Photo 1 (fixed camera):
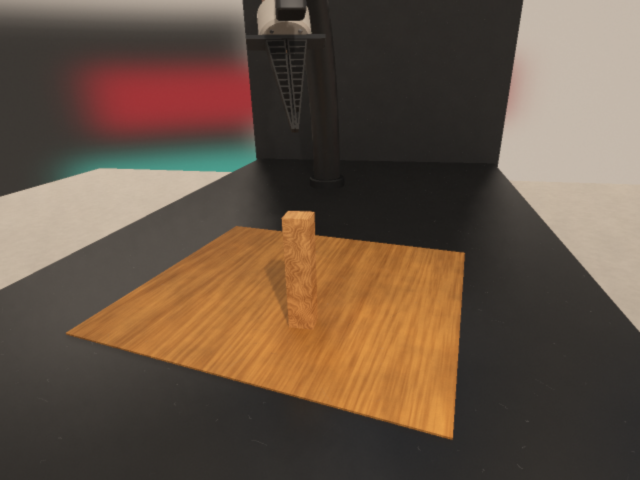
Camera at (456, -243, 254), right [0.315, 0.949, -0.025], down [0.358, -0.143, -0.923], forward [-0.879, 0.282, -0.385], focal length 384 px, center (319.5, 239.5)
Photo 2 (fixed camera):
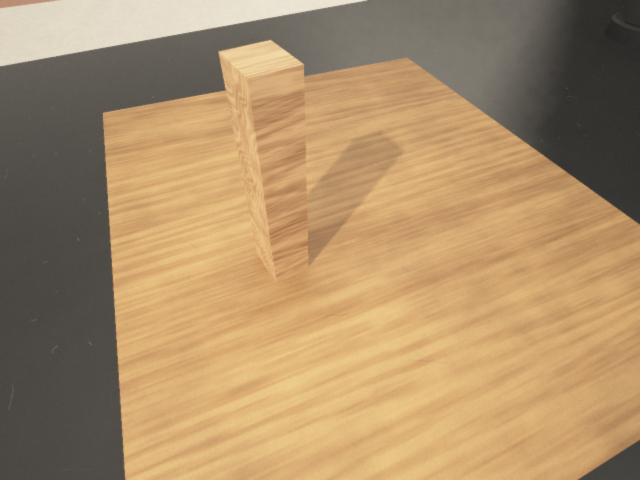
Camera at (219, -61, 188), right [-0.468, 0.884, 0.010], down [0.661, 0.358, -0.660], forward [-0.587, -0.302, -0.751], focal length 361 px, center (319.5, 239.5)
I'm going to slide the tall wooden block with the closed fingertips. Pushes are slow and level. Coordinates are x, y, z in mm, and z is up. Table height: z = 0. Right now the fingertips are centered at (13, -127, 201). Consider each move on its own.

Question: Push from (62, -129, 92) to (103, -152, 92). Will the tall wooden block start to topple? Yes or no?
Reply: Yes

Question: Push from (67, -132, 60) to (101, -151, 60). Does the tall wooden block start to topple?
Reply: Yes.

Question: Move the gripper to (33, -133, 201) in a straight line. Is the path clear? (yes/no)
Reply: yes
